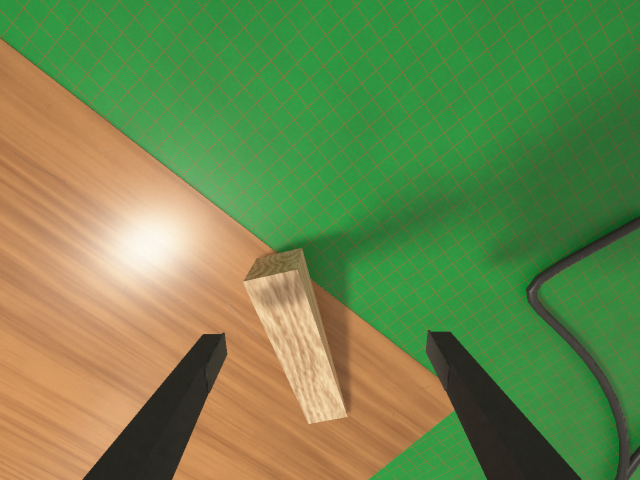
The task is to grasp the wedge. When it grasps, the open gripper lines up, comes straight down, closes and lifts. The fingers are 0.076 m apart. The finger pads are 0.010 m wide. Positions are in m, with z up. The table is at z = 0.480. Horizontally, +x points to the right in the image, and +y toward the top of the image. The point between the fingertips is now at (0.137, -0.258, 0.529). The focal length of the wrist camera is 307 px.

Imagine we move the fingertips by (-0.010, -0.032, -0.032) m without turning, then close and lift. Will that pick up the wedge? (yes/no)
no
